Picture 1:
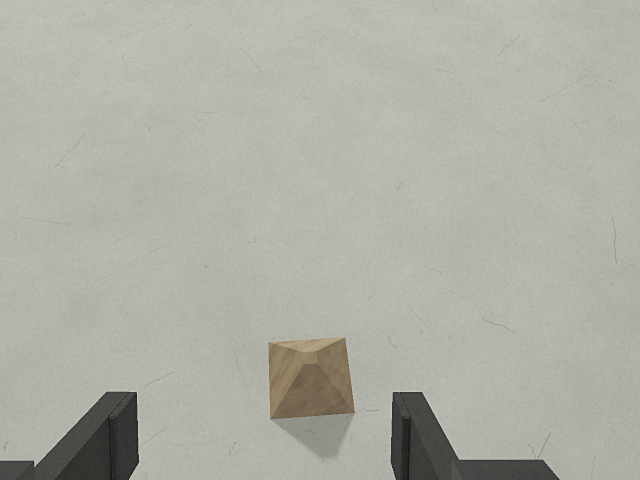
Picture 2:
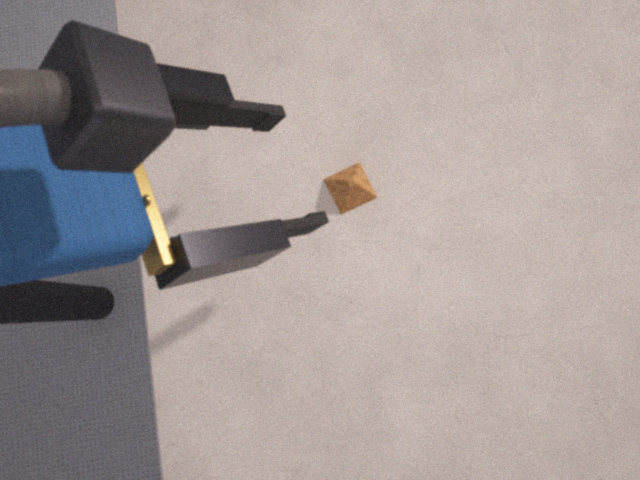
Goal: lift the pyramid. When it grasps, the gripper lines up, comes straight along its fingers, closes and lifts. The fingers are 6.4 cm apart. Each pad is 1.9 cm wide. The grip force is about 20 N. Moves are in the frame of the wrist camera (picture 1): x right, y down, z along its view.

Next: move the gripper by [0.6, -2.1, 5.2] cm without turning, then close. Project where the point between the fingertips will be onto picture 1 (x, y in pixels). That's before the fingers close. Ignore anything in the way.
[298, 313]

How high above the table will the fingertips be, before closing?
2.2 cm

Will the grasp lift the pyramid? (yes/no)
no

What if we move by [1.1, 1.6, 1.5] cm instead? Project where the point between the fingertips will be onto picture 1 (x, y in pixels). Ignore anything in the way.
[311, 463]

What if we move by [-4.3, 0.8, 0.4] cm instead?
[103, 452]

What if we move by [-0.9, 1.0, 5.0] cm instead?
[253, 404]

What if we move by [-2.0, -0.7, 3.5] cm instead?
[214, 364]

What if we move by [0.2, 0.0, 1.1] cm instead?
[278, 412]
